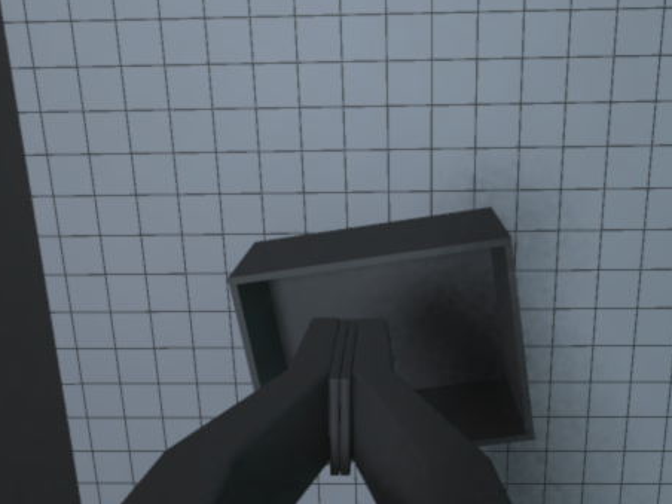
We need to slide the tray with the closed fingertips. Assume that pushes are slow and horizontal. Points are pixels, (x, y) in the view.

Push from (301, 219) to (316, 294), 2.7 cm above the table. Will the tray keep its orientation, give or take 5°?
No.
